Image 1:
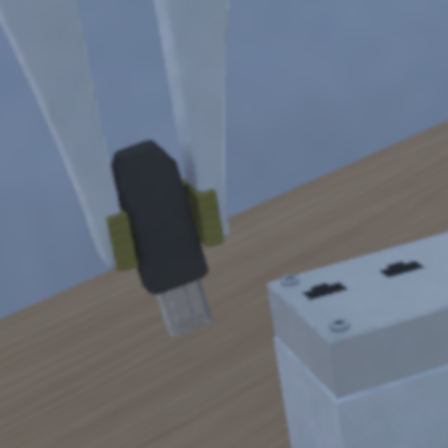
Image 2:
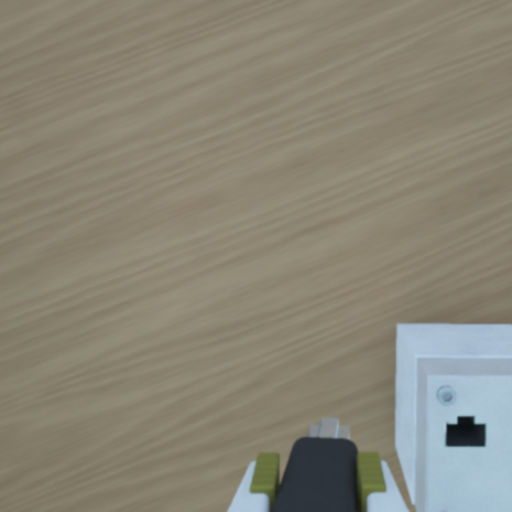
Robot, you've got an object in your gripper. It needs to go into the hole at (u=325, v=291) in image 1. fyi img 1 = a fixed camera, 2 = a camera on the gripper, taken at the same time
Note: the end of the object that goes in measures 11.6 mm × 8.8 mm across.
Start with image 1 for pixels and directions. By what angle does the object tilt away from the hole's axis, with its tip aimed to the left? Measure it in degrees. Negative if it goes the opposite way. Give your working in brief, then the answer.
Tip at [190, 327]
50 mm back along its center line: [139, 160]
If it were straight, that would be at [158, 154]
The difference has a component of 19.6 px to the left
At about 3.85 px/mm, that's 19.6 / 3.85 = 5.1 mm
Its rear end leans asin(5.1 / 50) = 6° that way, so its tip points to the right
Answer: -6
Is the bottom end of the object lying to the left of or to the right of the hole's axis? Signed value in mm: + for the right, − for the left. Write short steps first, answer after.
Tip at [190, 327], hole at [325, 291]
Gap along the axis ≈ 0.8 mm
Pushed straight in, it lands at [191, 329]
Its miss has a component of 138.5 px to the left
Scale that way ≈ 3.59 px/mm
Offset = 138.5 / 3.59 = 38.6 mm
Answer: -38.6
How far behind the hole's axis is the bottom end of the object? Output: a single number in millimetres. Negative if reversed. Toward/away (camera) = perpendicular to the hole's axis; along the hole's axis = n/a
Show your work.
Image 1: tip at [190, 327], hole at [325, 291]
Image 2: tip at [329, 436], hole at [465, 435]
Let g be the gap along the axis, d the offset away from image 1's camera, and s the offset to the right in image 1
s ≈ -38.6 mm
In image 1 it looks -4.5 mm out along the axis: 0.92 g + 0.4 d + 0.02 s = -4.5
In image 2 it looks -17.9 mm out along the axis: 0.48 g - 0.59 d + 0.64 s = -17.9
Solving: g = 0.7 mm, d = -11.0 mm
Answer: -11.0
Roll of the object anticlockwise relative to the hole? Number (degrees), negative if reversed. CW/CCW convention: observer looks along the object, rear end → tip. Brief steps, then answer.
Across its tip, its midline runs from [171, 334] to [210, 319]
Matched to the hole, that would run from [171, 334] to [210, 319]
So it's rolled about 0°
Answer: 0
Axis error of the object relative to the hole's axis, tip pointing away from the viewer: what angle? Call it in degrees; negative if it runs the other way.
1
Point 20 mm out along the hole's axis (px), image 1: [315, 225]
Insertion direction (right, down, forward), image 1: [0.14, 0.92, 0.37]
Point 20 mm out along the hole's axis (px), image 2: [487, 471]
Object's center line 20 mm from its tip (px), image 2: [323, 472]
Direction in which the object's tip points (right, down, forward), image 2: [0.08, 0.00, 1.00]
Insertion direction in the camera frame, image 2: [-0.02, -0.01, 1.00]
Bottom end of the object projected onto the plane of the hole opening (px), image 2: [329, 434]
